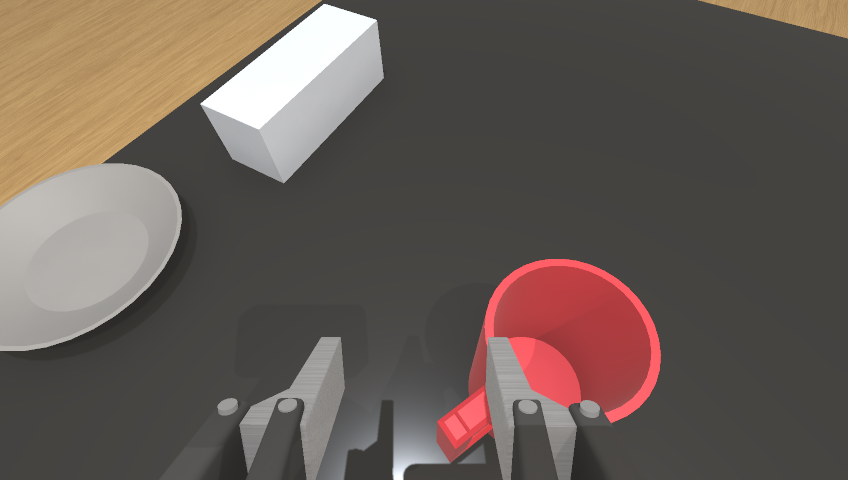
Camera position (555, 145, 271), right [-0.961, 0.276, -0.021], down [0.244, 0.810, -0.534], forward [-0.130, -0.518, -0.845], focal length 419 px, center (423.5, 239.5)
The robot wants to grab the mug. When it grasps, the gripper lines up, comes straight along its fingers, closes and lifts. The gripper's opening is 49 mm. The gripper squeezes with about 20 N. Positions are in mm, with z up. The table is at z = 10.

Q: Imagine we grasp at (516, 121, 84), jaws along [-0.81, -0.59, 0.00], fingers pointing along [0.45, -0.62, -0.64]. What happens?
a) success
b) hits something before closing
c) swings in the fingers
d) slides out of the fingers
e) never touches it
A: b
